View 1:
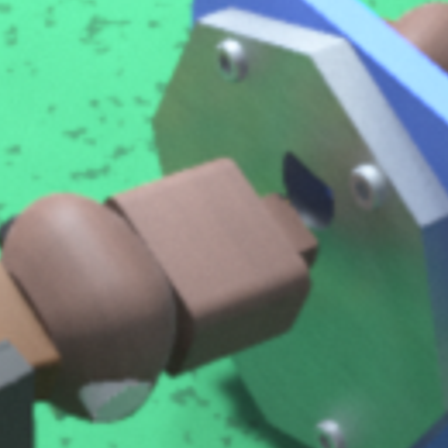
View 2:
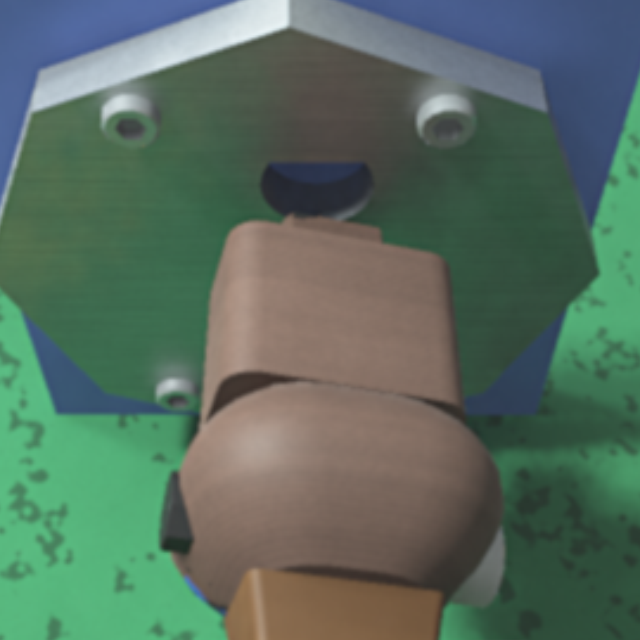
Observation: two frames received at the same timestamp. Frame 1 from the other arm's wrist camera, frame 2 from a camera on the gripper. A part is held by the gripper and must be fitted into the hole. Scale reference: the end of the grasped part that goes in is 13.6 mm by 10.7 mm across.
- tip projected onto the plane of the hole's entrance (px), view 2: [328, 221]
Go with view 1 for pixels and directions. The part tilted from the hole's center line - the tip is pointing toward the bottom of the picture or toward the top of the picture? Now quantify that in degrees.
down, 3°
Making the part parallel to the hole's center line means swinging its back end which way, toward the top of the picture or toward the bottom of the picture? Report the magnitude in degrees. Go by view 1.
down, 3°
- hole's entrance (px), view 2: [317, 185]
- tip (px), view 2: [328, 240]
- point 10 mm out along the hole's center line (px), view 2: [317, 249]
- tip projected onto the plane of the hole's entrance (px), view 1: [309, 225]
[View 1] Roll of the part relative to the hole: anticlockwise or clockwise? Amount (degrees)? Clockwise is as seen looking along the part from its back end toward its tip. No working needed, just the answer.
clockwise, 15°
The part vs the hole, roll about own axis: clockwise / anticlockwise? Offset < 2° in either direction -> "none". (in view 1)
clockwise
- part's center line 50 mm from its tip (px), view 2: [333, 612]
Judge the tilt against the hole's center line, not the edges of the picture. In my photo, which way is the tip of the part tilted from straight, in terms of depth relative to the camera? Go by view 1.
Away from the camera
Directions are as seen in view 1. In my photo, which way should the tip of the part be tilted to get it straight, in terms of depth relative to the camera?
Toward the camera
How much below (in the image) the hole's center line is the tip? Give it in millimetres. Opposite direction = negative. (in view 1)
5.4
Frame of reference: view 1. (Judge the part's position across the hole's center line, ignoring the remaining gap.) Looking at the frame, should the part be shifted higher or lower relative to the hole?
Higher
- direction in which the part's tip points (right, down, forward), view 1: [0.80, -0.33, 0.50]
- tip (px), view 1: [293, 231]
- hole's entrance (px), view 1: [307, 188]
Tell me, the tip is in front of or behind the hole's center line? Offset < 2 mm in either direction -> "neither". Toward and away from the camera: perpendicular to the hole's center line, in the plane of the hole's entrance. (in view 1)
behind
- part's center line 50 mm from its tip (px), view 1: [20, 332]
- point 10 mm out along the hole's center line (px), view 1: [256, 210]
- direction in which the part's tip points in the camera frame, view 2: [0.00, -0.77, 0.64]
